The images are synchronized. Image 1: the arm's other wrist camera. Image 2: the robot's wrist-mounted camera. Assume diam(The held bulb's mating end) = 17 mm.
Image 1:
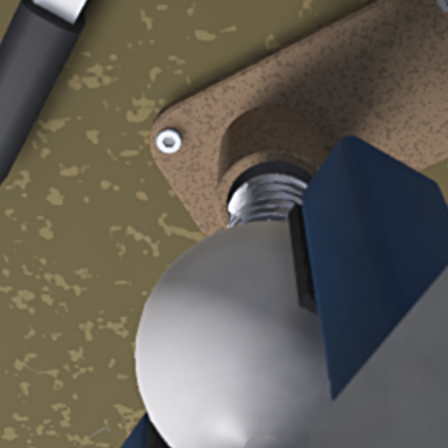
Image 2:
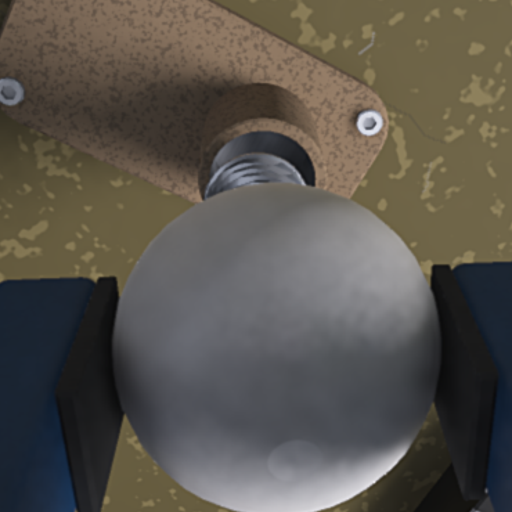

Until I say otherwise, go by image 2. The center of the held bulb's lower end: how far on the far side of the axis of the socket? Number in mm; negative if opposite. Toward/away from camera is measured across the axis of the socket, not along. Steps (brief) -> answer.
Image 2: leading end at (256, 198), socket at (262, 181)
Image 1: leading end at (275, 211), socket at (274, 204)
Let g be the gap along the axis, d the offset away from image 2's camera, and s the offset to the right in image 2
s ≈ -1.2 mm
In image 2 it looks 2.7 mm out along the axis: 0.4 g + 0.92 d + 0.01 s = 2.7
In image 1 it looks 1.4 mm out along the axis: 0.49 g - 0.48 d + 0.73 s = 1.4
Solving: g = 5.3 mm, d = 0.7 mm
Final answer: 0.7
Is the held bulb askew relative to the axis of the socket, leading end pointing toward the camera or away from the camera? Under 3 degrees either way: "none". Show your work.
Leading end at (256, 198)
50 mm back along its center line: (287, 406)
If it were straight, that would be at (265, 397)
The difference has a component of 10.6 px away from the camera
At about 7.53 px/mm, that's 10.6 / 7.53 = 1.4 mm
Its back end leans asin(1.4 / 50) = 2° that way, so its leading end points toward the camera
Final answer: none
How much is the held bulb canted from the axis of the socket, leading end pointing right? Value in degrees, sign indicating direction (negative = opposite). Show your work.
Leading end at (256, 198)
50 mm back along its center line: (287, 406)
If it were straight, that would be at (265, 397)
The difference has a component of 20.8 px right
At about 9.51 px/mm, that's 20.8 / 9.51 = 2.2 mm
Its back end leans asin(2.2 / 50) = 3° that way, so its leading end points left
Final answer: -3
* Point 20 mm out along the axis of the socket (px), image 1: (277, 263)
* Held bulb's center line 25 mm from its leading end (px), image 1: (271, 294)
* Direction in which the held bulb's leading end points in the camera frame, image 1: [0.03, -0.56, 0.83]
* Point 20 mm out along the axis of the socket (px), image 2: (266, 235)
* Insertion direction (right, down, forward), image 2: [-0.08, -0.44, 0.89]
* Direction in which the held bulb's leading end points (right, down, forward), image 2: [-0.12, -0.47, 0.88]
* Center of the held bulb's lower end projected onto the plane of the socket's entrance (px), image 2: (255, 185)
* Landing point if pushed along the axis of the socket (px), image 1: (274, 197)
